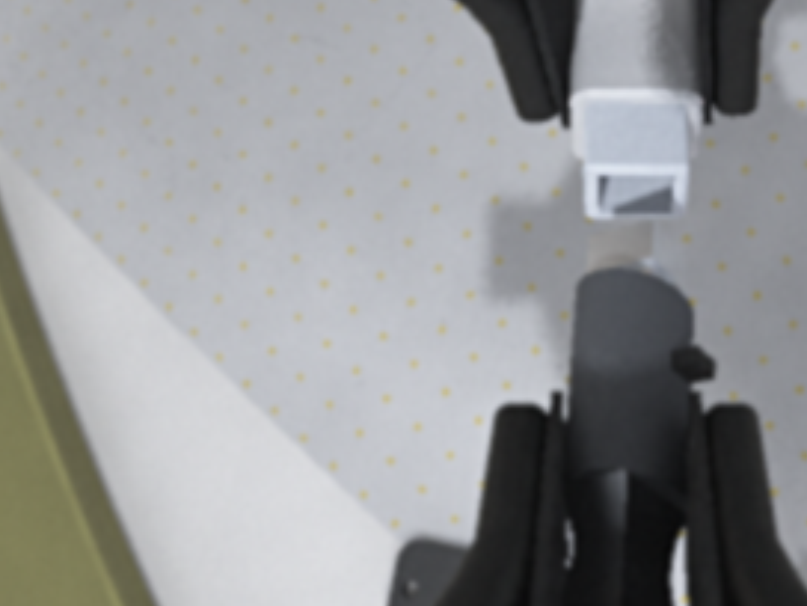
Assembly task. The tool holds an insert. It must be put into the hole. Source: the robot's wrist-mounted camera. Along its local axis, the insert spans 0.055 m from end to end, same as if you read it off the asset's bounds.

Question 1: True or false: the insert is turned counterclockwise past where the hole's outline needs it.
True
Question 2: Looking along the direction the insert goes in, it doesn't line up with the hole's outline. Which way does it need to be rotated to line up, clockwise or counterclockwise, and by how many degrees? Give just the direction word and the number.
clockwise 29
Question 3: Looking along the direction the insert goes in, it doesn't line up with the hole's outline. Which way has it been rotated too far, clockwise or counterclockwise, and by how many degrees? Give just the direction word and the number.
counterclockwise 29
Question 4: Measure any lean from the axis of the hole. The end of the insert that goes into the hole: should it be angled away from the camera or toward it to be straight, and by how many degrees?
Toward the camera, 4°
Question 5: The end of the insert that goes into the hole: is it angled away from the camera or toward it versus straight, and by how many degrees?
Away from the camera, 4°
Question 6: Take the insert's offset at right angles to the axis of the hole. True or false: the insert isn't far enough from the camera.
True
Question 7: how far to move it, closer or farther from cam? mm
farther, 4.3 mm
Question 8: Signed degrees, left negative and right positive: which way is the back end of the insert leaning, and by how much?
-3°
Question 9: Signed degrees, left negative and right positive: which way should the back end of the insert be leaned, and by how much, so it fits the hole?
+3°
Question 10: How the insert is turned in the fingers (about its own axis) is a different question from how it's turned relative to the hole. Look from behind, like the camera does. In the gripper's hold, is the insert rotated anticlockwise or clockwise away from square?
It's rotated anticlockwise by 29 degrees.
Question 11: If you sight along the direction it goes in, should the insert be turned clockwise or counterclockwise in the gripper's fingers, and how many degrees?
Clockwise, 29 degrees
